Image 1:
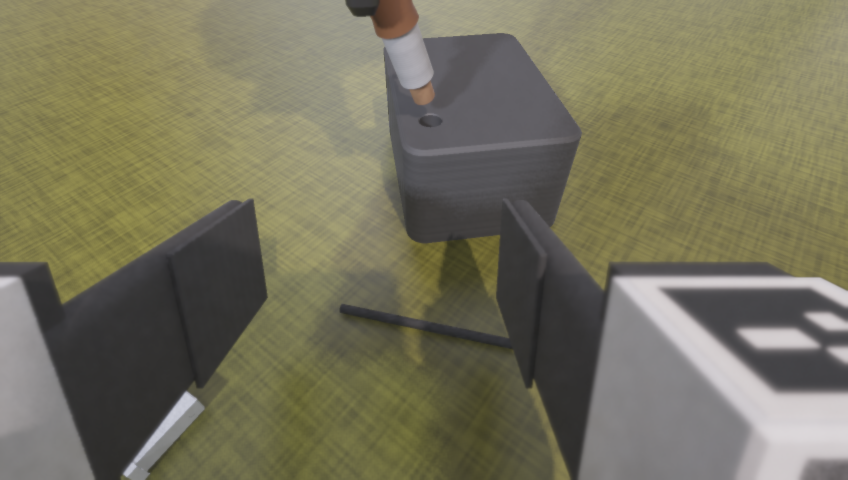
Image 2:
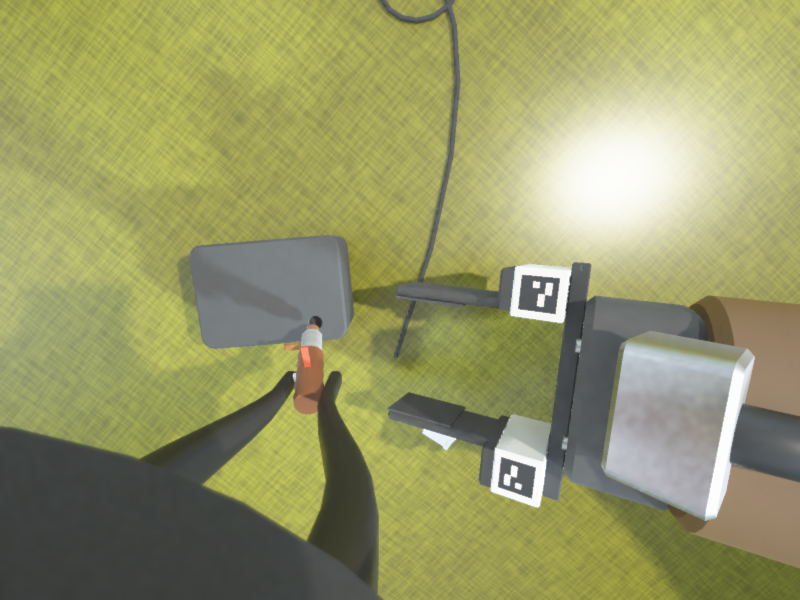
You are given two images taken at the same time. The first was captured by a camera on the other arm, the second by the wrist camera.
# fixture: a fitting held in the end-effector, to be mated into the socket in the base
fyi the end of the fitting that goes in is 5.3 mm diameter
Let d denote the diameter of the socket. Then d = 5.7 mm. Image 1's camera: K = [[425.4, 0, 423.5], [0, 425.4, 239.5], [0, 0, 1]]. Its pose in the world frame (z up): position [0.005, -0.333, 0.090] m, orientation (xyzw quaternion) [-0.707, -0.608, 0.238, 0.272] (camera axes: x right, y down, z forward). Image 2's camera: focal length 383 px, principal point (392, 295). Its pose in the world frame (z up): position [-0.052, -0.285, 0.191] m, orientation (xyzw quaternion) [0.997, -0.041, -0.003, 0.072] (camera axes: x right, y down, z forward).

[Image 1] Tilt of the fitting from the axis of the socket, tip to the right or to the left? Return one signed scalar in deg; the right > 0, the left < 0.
17
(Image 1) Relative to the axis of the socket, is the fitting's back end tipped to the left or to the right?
Left
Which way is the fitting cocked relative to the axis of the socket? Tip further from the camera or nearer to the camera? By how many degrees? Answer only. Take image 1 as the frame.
11° further
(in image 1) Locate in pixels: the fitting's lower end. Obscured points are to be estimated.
(424, 97)
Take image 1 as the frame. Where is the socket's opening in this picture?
(430, 120)
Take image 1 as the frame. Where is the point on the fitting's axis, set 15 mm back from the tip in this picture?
(403, 42)
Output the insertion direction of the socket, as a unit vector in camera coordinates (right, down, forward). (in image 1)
[0.01, 0.67, 0.74]
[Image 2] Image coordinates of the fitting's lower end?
(312, 329)
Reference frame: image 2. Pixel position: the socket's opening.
(315, 322)
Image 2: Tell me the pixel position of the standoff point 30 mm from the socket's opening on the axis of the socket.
(298, 341)
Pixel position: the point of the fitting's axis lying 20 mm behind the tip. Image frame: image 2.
(310, 357)
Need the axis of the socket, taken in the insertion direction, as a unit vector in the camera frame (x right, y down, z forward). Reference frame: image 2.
[0.00, -0.14, 0.99]
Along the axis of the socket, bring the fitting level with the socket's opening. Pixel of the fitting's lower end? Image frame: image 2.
(315, 326)
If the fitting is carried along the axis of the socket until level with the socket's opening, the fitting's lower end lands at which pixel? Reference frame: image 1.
(424, 120)
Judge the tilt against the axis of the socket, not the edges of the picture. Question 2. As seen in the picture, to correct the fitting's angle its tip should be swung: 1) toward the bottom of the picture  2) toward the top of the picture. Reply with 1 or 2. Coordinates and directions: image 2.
1
